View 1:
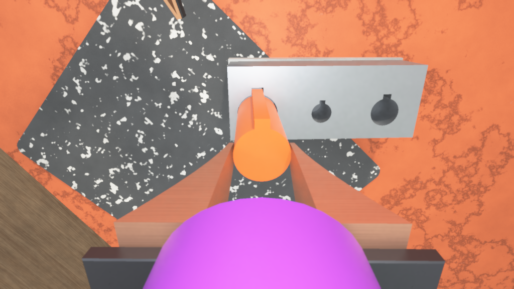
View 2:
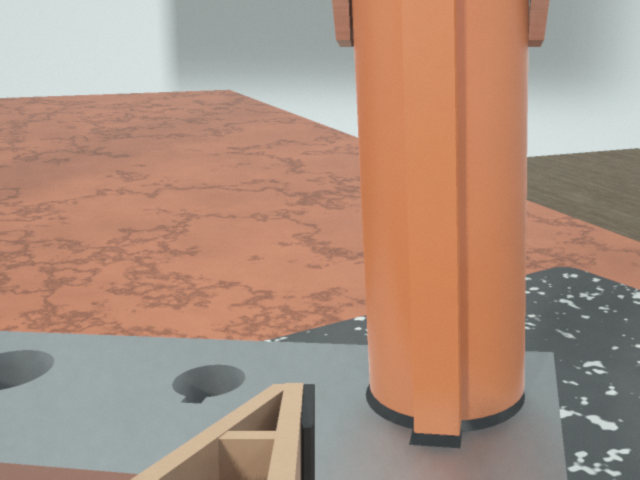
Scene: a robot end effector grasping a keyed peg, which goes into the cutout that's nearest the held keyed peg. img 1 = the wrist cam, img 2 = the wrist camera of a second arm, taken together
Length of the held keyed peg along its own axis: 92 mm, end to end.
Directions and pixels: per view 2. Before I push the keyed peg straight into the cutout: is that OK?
Yes. It's lined up and straight, so slide it straight in.
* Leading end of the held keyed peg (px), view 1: [257, 114]
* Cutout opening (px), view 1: [257, 114]
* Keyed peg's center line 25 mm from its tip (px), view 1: [258, 123]
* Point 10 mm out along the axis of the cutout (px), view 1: [257, 117]
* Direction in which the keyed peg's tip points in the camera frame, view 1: [-0.03, -0.38, 0.93]
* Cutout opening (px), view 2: [444, 392]
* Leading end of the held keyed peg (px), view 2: [445, 383]
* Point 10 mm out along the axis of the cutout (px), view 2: [443, 354]
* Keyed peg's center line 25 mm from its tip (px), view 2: [444, 284]
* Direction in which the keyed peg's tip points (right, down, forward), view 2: [0.06, 0.96, 0.27]
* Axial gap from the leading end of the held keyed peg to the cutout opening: 3 mm
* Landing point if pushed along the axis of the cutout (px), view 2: [446, 392]
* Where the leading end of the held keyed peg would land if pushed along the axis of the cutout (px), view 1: [257, 114]
